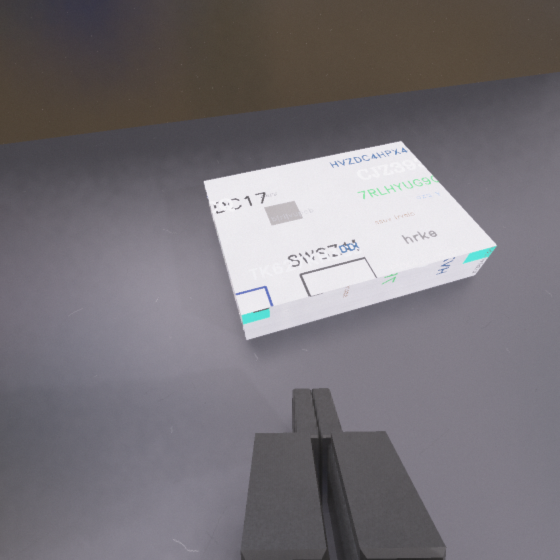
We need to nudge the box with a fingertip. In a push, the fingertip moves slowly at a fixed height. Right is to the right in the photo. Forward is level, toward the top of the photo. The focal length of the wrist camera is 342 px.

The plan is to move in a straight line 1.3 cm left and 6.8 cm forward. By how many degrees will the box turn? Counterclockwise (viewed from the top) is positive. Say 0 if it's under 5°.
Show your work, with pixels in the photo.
The push goes from [311, 418] to [276, 271].
In the photo, it goes mostly up.
The center of mass is at [334, 226]. Projected to the push's height, it's at [335, 219].
The push's line passes left of the center of mass.
Pushing up, left of the center of mass, turns it clockwise.
Answer: -17

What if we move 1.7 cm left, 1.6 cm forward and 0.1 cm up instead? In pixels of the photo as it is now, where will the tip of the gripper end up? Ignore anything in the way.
[265, 375]

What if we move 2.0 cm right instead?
[366, 418]

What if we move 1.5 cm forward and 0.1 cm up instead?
[309, 377]

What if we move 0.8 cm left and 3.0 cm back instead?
[291, 517]

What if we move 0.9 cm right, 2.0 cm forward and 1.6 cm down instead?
[326, 380]
